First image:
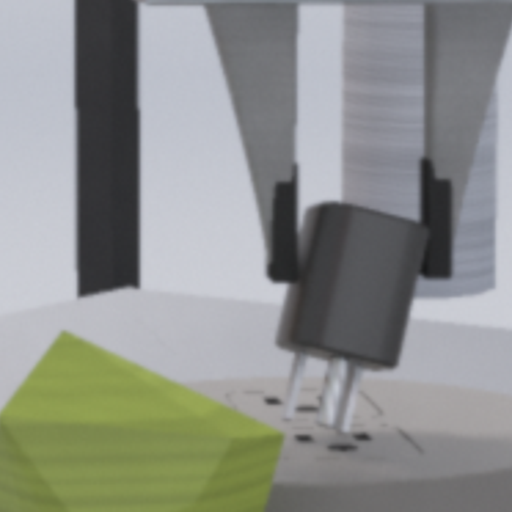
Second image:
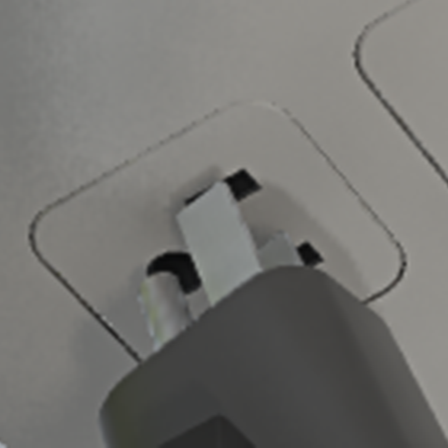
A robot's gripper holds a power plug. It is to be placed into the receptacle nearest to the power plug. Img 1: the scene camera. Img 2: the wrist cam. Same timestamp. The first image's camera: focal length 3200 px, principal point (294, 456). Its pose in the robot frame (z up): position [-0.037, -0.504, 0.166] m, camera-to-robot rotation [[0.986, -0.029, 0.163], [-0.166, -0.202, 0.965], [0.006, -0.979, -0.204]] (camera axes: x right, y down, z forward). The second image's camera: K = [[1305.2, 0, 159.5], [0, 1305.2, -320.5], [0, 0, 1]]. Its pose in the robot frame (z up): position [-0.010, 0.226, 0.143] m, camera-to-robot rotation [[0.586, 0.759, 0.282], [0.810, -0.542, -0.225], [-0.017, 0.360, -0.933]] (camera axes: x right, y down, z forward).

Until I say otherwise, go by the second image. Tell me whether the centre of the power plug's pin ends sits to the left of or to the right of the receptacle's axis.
Left
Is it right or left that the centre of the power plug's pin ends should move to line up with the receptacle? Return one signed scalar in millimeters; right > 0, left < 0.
2.3
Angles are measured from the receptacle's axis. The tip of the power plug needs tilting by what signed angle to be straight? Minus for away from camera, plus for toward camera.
-6°
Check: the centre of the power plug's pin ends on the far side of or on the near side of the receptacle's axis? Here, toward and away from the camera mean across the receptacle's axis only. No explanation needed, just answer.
Near side
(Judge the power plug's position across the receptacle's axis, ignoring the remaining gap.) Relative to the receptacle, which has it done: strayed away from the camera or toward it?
toward
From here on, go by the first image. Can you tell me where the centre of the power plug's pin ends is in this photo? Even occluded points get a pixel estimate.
(319, 427)
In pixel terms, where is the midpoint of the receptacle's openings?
(337, 442)
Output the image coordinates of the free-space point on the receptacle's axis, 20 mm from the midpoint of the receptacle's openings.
(338, 350)
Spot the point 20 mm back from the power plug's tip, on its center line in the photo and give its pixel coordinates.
(339, 336)
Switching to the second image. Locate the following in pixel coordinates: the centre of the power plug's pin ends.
(197, 251)
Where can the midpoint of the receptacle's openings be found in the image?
(217, 251)
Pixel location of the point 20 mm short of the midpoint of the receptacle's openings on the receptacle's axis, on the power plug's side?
(222, 405)
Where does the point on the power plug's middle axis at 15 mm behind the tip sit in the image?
(245, 370)
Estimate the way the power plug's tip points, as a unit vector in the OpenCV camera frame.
[-0.30, -0.43, 0.86]
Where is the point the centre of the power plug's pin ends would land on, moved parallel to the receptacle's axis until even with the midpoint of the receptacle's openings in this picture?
(197, 228)
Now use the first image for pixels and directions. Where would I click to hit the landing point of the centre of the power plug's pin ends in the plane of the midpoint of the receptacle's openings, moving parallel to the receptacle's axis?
(318, 442)
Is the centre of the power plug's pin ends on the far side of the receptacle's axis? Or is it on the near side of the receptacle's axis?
Near side
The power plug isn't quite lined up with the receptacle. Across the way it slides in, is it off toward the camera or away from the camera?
toward
